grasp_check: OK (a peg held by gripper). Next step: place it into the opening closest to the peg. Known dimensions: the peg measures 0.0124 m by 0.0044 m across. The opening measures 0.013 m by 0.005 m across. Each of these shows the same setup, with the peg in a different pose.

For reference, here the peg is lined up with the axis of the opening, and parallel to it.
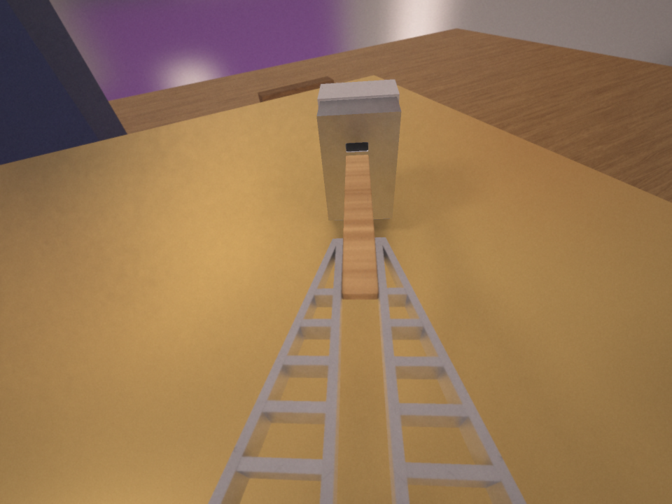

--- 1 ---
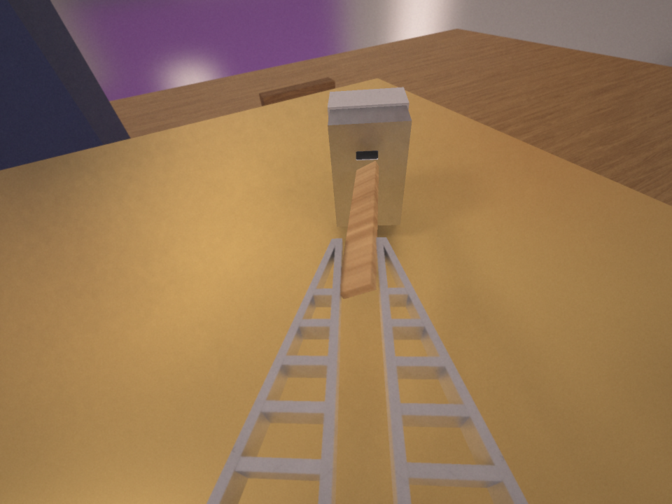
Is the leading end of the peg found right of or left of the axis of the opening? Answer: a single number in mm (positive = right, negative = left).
-0.2
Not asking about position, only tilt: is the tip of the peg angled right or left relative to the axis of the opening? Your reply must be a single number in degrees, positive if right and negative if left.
3.8
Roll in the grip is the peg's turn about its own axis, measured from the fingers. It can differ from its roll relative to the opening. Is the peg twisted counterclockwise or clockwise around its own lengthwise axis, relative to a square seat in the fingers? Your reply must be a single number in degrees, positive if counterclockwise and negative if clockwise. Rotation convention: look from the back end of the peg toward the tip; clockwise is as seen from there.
27.0
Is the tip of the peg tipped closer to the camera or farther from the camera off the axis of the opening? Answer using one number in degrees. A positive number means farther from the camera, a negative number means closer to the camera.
5.6
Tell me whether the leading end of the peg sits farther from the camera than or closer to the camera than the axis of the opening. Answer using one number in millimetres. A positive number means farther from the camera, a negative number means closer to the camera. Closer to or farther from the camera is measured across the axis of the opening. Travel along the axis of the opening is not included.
1.7
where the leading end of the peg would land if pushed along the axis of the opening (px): (366, 158)
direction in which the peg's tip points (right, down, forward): [0.12, -0.65, 0.75]
